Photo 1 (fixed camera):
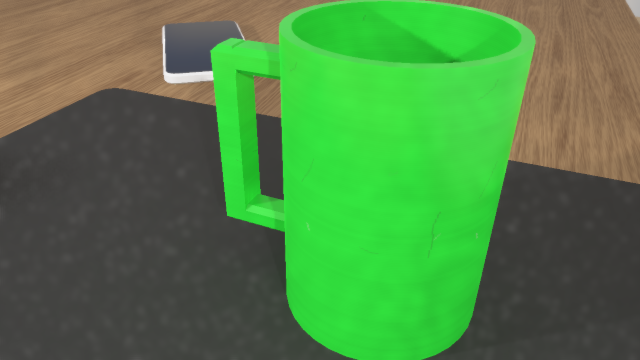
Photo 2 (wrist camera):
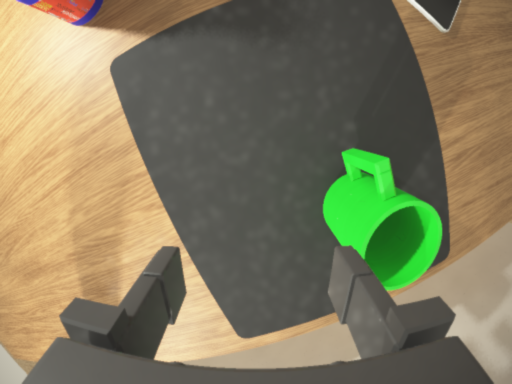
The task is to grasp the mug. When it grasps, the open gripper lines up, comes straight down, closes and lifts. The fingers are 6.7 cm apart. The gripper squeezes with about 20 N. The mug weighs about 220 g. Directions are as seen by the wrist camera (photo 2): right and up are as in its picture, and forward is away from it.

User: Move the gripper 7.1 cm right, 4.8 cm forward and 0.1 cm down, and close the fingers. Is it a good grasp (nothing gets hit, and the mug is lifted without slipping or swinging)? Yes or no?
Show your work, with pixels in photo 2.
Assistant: Open fingertips: (315, 250) and (403, 244)
Their height above the table: 9.9 cm
Way in: clear.
The fingers overlap it by 0.3 cm from their tips.
Width at the pads: 0.6 cm
Once gripped, the pads press on it about 10° from head-on.
Weight: about 220 g
Center of mass: (371, 214), 3.2 cm horizontally from the middle of where it's gripped
The pads can hold that.
Answer: Yes
